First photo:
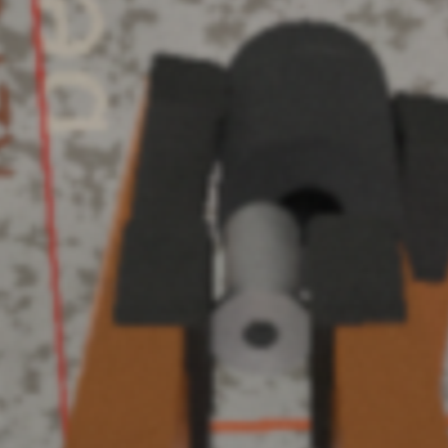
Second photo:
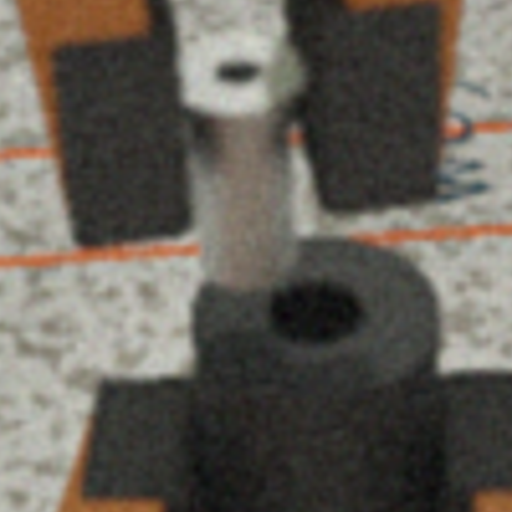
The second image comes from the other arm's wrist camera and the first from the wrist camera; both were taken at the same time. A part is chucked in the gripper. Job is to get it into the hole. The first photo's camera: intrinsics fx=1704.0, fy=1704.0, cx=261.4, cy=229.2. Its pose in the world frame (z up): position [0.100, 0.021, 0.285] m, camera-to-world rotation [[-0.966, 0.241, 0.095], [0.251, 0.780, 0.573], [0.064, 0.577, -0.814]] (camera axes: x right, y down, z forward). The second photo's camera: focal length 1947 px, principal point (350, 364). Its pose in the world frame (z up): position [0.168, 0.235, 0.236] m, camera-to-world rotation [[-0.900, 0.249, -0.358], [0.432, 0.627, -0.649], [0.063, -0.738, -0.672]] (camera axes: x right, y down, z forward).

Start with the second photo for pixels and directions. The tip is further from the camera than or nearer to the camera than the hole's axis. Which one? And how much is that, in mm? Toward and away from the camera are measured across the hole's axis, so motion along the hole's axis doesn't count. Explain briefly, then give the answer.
The second photo: tip at (248, 258), hole at (315, 312)
The first photo: tip at (261, 234), hole at (308, 216)
Let g be the gap along the axis, d the offset away from the second photo's camera, and s the offset to the right in the second photo
s ≈ -5.2 mm
In the second photo it looks 4.4 mm out along the axis: 0.76 g + 0.64 d + 0.01 s = 4.4
In the first photo it looks 1.7 mm out along the axis: 0.55 g - 0.82 d + 0.15 s = 1.7
Solving: g = 5.4 mm, d = 0.6 mm
=> 0.6 mm further
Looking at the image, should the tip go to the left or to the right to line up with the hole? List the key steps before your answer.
Tip at (248, 258), hole at (315, 312)
Gap along the axis ≈ 5.4 mm
Pushed straight in, it lands at (251, 310)
Its miss has a component of 64.4 px to the left
Scale that way ≈ 12.32 px/mm
Offset = 64.4 / 12.32 = 5.2 mm
=> right
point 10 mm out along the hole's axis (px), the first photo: (310, 269)
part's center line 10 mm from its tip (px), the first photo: (261, 289)
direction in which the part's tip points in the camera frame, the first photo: [0.01, -0.56, 0.83]
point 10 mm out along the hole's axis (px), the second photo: (312, 214)
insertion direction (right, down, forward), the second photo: [0.01, 0.75, 0.67]
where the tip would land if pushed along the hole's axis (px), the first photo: (262, 206)
